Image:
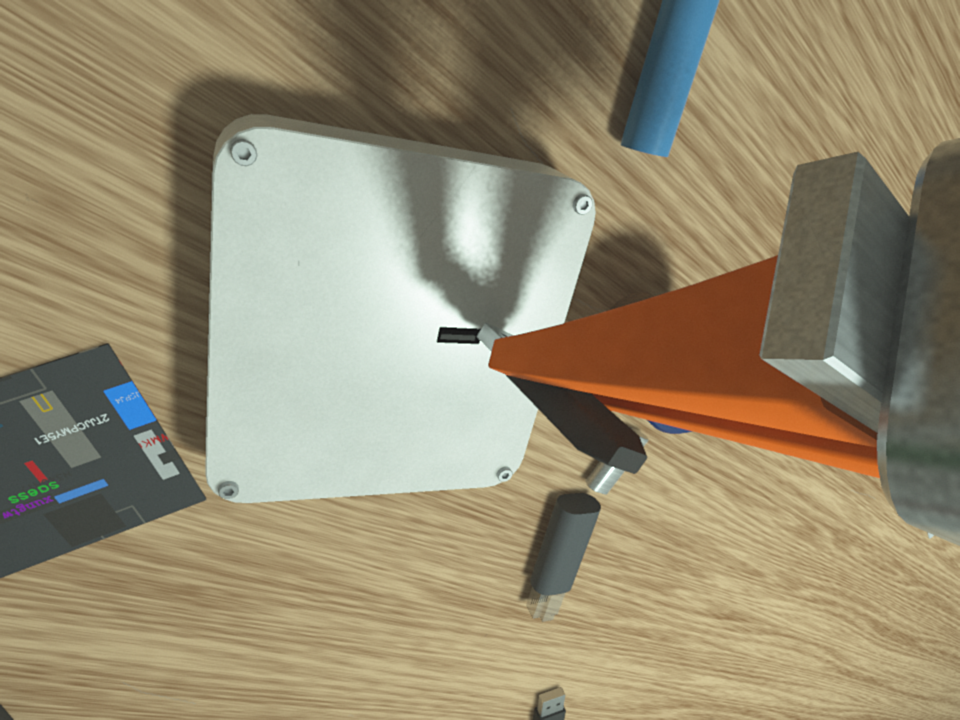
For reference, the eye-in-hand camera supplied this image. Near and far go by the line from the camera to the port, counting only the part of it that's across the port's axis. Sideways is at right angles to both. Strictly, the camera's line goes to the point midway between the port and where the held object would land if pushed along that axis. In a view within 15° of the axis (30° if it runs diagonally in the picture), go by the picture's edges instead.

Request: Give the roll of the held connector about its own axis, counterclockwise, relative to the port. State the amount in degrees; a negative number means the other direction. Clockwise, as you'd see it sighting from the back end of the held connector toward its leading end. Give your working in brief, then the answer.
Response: Across its leading end, its midline runs from [493, 344] to [502, 329]
Matched to the port, that would run from [496, 345] to [500, 329]
So it's rolled about 21° clockwise
Answer: -21

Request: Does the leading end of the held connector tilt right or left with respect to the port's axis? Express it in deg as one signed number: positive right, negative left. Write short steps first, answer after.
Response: Leading end at [498, 337]
50 mm back along its center line: [615, 448]
If it were straight, that would be at [595, 454]
The difference has a component of 20.1 px right
At about 5.24 px/mm, that's 20.1 / 5.24 = 3.8 mm
Its back end leans asin(3.8 / 50) = 4° that way, so its leading end points left
Answer: -4

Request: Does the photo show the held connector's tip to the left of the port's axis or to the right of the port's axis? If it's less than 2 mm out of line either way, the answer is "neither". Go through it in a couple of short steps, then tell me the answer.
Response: Leading end at [498, 337], port at [459, 335]
Gap along the axis ≈ 4.9 mm
Pushed straight in, it lands at [491, 328]
Its miss has a component of 29.0 px right
Scale that way ≈ 3.83 px/mm
Offset = 29.0 / 3.83 = 7.6 mm
Answer: Right

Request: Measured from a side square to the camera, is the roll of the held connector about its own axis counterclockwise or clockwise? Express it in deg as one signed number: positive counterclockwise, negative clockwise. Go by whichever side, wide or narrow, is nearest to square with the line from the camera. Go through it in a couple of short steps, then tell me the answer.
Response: Across its leading end, its midline runs from [493, 344] to [502, 329]
Square to the camera, that would run from [492, 343] to [504, 330]
So it's rolled about 16° counterclockwise
Answer: 16

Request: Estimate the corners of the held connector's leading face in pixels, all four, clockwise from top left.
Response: [485, 321], [519, 337], [510, 351], [476, 336]

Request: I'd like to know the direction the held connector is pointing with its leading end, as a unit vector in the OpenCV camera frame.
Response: [-0.43, -0.46, 0.78]

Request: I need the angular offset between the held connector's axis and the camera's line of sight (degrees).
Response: 39

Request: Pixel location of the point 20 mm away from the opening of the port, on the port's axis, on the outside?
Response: [487, 373]
